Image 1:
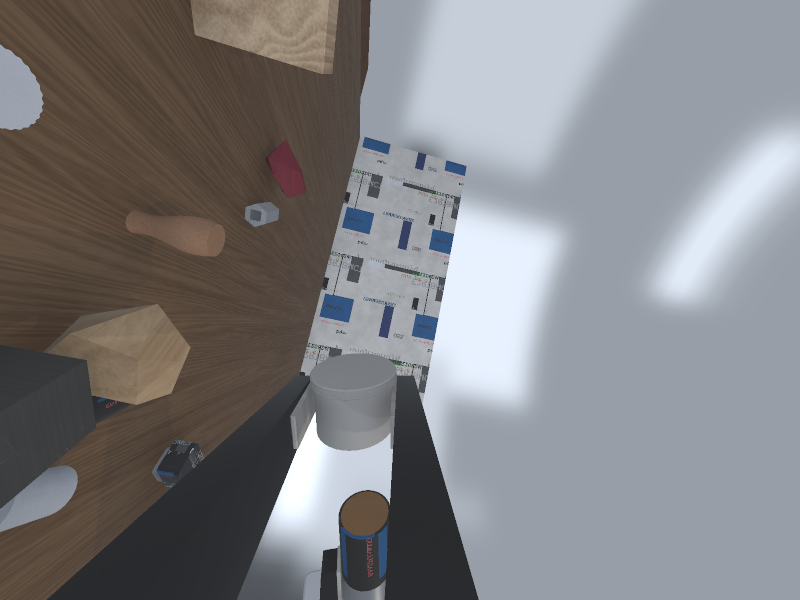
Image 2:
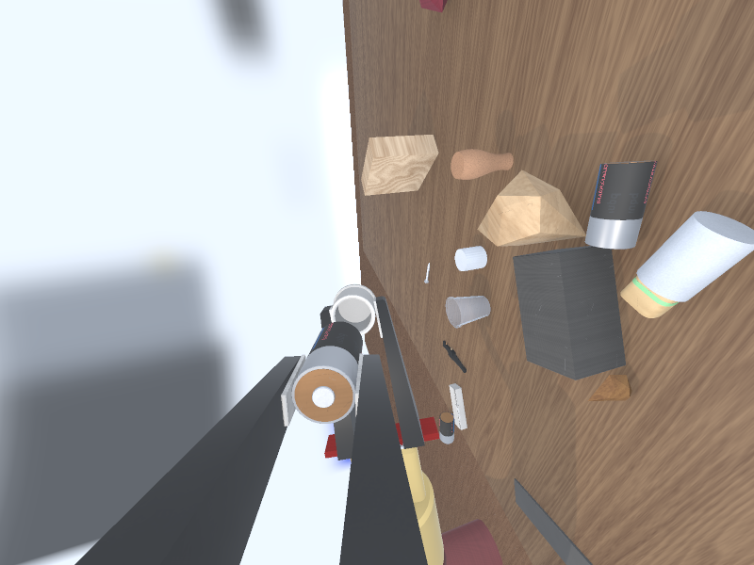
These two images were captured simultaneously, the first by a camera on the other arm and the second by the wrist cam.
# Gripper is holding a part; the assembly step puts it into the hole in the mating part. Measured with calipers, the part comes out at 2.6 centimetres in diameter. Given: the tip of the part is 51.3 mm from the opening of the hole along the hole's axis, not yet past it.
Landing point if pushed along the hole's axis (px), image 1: [362, 418]
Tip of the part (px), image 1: [364, 512]
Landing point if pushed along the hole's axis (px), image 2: [348, 311]
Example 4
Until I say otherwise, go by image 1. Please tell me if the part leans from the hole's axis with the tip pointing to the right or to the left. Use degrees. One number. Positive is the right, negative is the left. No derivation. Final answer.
-0.5
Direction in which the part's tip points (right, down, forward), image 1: [0.00, -0.98, -0.22]
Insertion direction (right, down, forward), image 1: [0.00, -0.98, -0.18]
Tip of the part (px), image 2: [340, 342]
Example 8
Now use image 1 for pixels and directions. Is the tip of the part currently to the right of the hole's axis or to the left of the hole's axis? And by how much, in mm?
Right, 3.1 mm
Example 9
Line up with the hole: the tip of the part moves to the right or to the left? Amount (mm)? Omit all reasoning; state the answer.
Left, 3.1 mm
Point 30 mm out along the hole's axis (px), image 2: [349, 333]
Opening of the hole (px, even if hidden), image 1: [355, 425]
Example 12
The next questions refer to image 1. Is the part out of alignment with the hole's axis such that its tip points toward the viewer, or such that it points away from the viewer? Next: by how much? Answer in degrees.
Toward, 2.1°
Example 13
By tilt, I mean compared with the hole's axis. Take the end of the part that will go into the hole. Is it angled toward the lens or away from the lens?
Toward the lens
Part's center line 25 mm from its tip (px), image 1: [366, 551]
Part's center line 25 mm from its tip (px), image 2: [333, 364]
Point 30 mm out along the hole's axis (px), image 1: [357, 482]
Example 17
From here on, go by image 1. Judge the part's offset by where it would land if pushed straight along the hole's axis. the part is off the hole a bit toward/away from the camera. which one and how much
away, 4.3 mm
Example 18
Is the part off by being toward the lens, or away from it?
Away from the lens, 4.3 mm.
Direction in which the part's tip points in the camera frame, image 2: [-0.01, -0.19, 0.98]
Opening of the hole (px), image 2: [352, 316]
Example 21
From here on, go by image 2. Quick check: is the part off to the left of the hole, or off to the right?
It's off to the left.
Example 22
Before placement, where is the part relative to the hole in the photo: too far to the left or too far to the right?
It's too far to the left.
